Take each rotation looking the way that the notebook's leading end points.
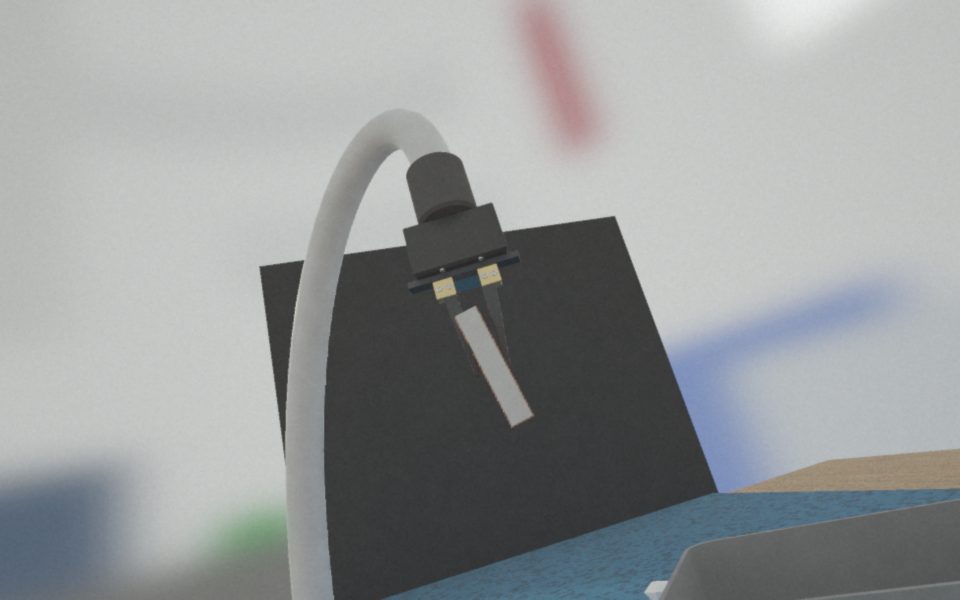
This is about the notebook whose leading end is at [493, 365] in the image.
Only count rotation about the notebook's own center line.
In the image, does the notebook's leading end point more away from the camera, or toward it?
toward

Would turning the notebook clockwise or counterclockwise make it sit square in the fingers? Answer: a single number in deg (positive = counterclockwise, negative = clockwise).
11

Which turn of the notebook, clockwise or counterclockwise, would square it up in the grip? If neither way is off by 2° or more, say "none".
counterclockwise
